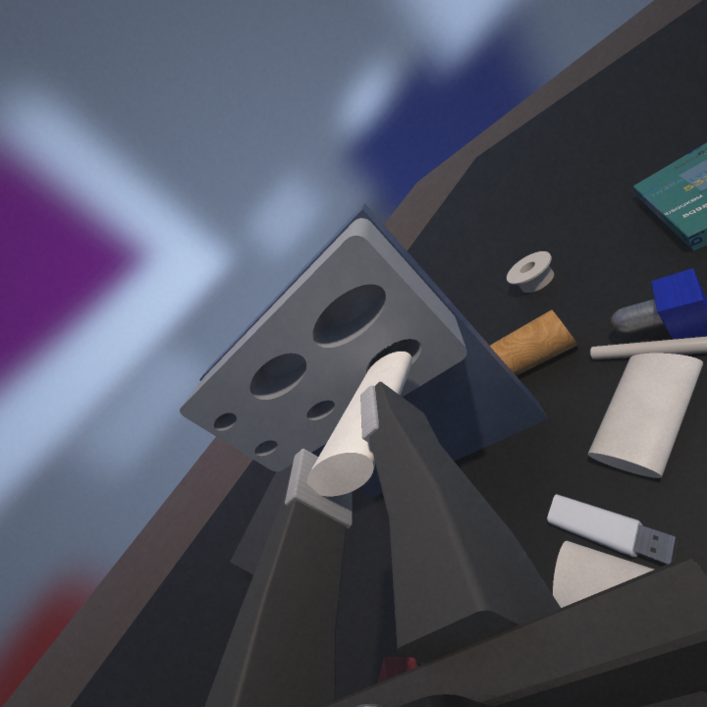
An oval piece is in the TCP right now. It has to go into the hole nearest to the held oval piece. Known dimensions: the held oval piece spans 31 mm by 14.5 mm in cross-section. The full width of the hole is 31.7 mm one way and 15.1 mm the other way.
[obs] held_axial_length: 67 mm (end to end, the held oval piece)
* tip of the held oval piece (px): (387, 371)
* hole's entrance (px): (392, 360)
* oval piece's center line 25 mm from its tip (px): (373, 400)
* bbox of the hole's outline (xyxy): [368, 340, 419, 378]
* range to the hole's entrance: 16.0 cm
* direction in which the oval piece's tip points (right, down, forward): [0.33, -0.45, 0.83]
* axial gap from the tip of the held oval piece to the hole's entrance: 0.005 m
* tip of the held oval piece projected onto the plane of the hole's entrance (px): (387, 365)

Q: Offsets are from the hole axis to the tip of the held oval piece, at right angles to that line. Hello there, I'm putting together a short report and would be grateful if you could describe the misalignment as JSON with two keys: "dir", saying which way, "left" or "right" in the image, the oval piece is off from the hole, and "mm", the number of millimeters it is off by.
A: {"dir": "left", "mm": 3}

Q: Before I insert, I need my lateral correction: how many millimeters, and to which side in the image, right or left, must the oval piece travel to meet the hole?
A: 3 mm, right

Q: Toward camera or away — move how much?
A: 3 mm toward the camera.

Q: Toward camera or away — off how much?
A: 3 mm away from the camera.

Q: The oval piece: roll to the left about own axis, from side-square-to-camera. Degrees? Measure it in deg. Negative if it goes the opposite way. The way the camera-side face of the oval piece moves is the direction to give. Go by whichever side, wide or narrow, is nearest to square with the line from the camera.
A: -24

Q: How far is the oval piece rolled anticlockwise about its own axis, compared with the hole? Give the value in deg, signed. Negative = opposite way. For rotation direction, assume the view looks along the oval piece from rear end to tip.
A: +5

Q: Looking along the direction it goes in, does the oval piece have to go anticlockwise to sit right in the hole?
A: No

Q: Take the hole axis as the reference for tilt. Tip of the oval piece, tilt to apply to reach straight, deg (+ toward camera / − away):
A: 7°

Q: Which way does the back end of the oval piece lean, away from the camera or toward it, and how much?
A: Toward the camera, 7 degrees.

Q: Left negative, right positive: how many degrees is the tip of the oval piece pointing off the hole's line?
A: 13°

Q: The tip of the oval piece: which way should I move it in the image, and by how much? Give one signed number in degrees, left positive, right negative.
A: 13°
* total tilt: 15°
